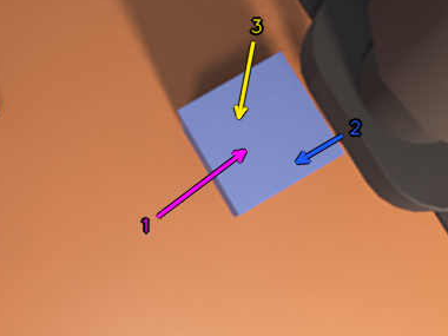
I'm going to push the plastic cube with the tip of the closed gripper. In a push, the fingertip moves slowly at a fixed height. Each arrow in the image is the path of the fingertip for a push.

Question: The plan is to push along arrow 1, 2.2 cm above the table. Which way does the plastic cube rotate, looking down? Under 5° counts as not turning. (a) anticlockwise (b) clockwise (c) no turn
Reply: c
